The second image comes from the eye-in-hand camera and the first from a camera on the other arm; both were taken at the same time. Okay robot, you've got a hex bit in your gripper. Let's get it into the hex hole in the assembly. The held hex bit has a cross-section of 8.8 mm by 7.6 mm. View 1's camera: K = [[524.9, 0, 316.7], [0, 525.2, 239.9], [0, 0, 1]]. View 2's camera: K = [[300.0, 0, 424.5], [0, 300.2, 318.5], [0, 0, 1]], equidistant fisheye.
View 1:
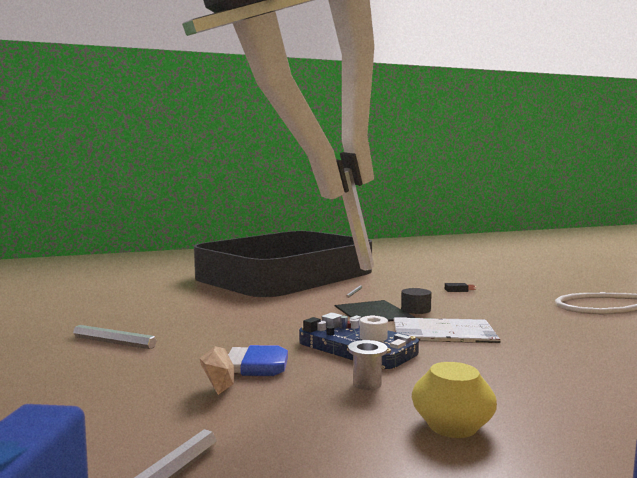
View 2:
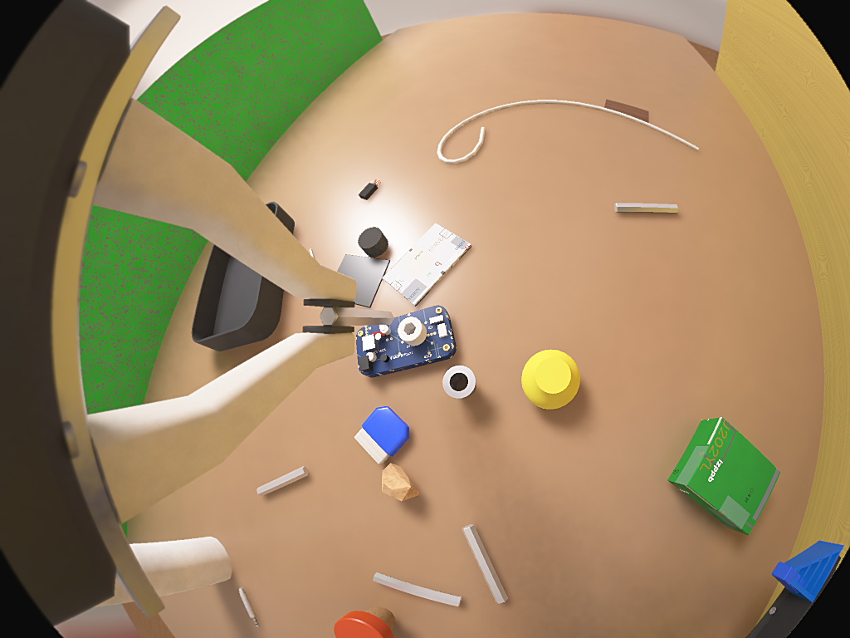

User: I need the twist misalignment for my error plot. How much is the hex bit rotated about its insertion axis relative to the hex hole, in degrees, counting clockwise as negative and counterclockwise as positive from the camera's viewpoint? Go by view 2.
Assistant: -17°
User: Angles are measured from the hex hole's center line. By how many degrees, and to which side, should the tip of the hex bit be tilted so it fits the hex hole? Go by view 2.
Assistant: 2° to the right
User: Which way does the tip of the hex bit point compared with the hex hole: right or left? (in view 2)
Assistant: Left
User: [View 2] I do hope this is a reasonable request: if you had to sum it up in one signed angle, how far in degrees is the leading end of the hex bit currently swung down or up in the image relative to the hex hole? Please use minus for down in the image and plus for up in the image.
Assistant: +21°
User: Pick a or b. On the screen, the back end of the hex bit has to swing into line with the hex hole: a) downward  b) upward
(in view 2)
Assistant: b
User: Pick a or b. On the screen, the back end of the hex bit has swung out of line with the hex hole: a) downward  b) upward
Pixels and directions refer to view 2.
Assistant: a
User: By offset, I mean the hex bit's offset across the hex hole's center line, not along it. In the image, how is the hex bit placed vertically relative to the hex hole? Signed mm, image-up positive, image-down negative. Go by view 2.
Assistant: -5.1 mm
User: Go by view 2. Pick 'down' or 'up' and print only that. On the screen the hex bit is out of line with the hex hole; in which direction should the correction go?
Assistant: up
